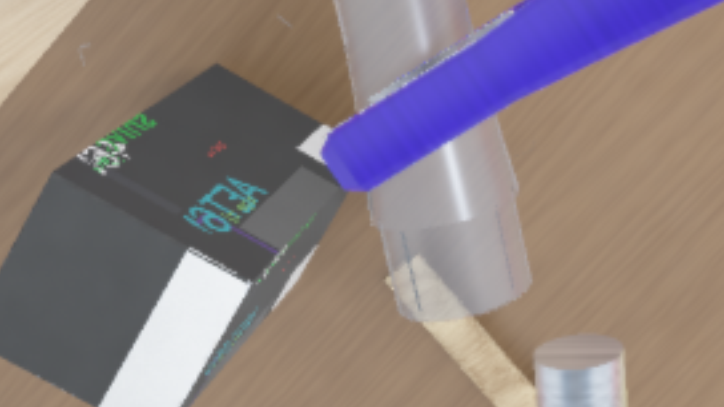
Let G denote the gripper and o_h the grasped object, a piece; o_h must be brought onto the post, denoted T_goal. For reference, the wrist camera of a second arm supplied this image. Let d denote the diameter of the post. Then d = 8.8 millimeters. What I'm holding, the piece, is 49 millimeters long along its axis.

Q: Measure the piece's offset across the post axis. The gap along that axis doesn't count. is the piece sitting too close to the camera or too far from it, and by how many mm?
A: too far from the camera, 3 mm
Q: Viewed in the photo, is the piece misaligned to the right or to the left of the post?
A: Left
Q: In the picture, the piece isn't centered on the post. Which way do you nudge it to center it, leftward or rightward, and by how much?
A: Rightward, 10 mm
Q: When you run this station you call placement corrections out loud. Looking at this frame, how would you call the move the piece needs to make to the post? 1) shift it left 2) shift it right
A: 2
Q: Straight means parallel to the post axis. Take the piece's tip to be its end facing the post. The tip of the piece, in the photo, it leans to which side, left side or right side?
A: right
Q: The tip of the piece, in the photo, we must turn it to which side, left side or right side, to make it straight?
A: left
